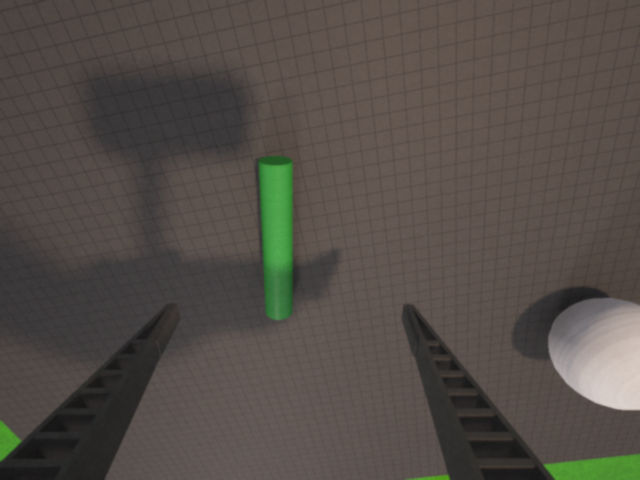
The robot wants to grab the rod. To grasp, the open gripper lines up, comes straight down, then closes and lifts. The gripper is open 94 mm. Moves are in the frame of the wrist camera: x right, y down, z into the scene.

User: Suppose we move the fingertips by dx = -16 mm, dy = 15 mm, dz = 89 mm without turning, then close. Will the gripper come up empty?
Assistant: No

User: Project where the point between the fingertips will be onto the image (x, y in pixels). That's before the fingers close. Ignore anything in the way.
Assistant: (278, 306)

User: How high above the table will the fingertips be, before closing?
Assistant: 6 mm

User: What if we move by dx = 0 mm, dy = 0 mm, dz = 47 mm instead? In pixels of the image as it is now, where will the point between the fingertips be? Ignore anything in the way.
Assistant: (298, 293)

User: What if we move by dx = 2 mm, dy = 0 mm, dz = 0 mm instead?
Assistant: (296, 311)

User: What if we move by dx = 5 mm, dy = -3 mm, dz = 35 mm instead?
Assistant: (306, 292)

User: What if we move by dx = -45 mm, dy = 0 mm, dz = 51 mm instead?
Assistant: (218, 293)

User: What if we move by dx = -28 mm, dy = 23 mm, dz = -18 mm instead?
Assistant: (213, 382)

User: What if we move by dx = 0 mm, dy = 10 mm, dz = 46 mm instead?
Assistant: (298, 311)

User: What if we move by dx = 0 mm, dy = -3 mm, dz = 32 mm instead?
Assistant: (296, 292)
